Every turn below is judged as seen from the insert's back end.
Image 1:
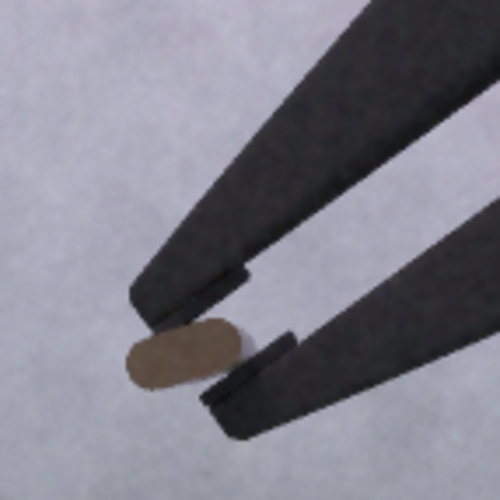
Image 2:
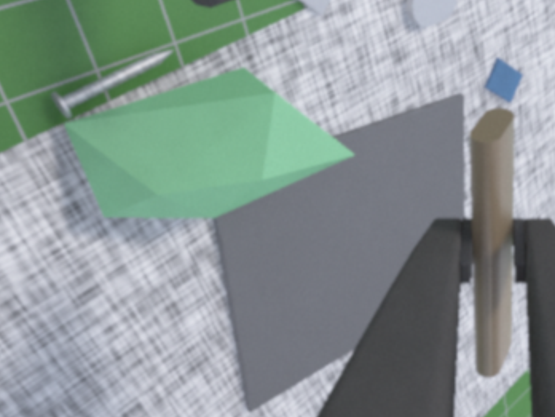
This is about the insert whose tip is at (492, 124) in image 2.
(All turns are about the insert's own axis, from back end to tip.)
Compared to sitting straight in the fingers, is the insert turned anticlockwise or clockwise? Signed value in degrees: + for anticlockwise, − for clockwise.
19
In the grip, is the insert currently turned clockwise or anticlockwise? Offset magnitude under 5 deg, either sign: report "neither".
anticlockwise
